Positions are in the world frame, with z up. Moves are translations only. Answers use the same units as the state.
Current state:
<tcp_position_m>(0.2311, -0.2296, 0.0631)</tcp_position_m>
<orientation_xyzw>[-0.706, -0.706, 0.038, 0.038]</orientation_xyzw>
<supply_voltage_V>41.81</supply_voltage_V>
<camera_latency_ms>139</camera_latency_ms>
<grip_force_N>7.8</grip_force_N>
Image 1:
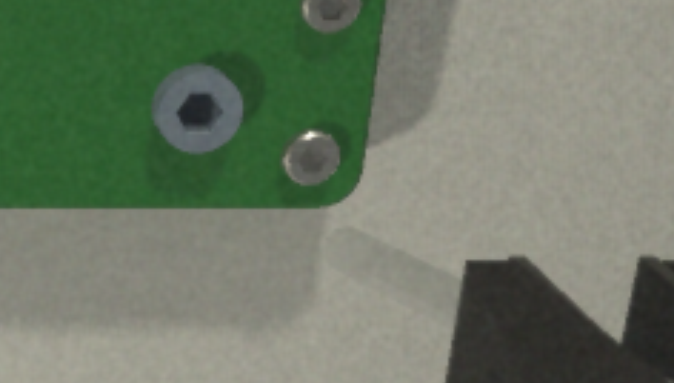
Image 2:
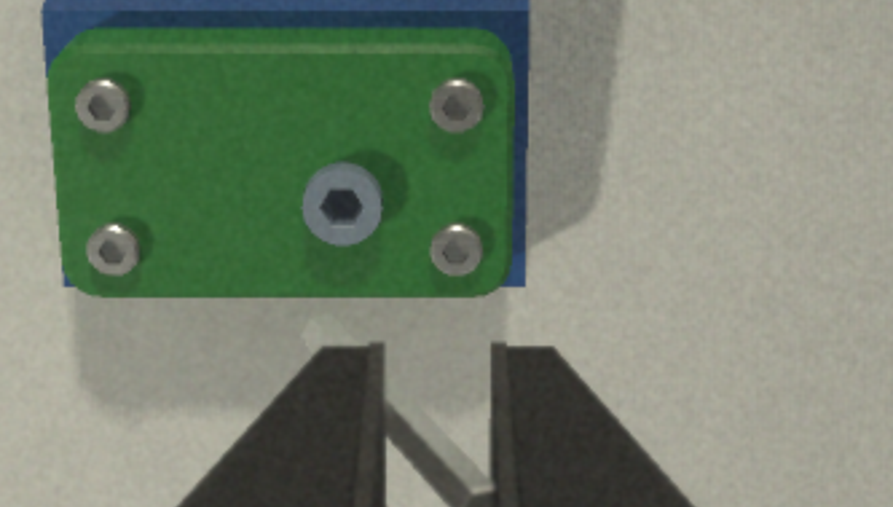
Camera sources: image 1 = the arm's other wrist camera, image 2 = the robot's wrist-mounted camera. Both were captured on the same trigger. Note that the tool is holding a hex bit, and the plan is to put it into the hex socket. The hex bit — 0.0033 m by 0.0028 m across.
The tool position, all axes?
(0.2311, -0.2296, 0.0631)
